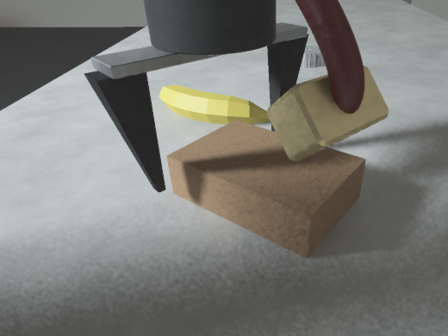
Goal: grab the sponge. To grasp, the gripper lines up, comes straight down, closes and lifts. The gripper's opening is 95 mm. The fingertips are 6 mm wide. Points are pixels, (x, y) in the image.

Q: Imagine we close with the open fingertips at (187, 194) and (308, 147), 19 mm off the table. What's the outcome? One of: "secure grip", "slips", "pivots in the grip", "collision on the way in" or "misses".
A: secure grip
